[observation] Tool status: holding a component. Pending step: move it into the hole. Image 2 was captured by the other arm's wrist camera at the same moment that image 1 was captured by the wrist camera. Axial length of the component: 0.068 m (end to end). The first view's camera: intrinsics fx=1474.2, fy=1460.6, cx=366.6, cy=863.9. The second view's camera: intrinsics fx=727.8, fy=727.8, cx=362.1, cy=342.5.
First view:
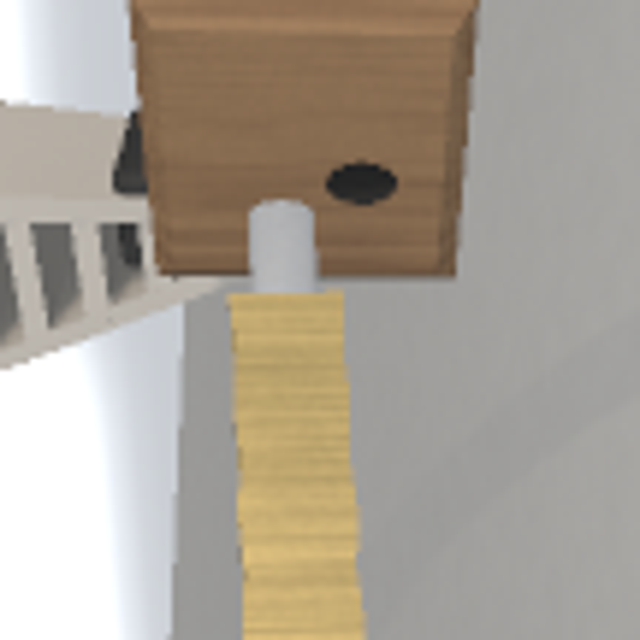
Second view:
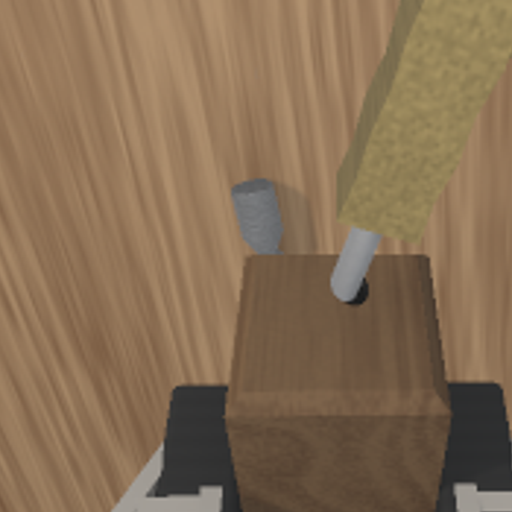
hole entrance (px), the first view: (361, 184)
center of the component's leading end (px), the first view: (280, 213)
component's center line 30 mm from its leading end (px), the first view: (300, 591)
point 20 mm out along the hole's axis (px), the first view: (365, 354)
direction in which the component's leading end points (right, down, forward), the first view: [-0.06, -0.97, 0.25]
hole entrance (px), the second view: (353, 289)
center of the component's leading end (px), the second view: (343, 286)
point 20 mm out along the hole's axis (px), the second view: (356, 126)
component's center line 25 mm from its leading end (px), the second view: (444, 47)
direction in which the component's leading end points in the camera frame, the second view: [-0.33, 0.69, 0.64]
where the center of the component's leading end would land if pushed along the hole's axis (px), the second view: (343, 327)
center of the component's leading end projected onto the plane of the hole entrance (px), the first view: (282, 167)
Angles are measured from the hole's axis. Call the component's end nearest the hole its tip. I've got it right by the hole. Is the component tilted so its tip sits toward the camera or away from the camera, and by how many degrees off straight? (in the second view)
Tip toward the camera, 4°
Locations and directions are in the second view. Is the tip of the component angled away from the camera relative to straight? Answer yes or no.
no
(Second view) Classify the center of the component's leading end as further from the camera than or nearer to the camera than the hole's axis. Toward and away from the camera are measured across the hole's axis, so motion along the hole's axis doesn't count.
nearer
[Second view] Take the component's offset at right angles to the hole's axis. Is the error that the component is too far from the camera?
No
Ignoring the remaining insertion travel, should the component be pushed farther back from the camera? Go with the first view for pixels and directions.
Yes.
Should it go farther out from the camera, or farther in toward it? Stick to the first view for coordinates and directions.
Farther out from the camera, 1 mm.
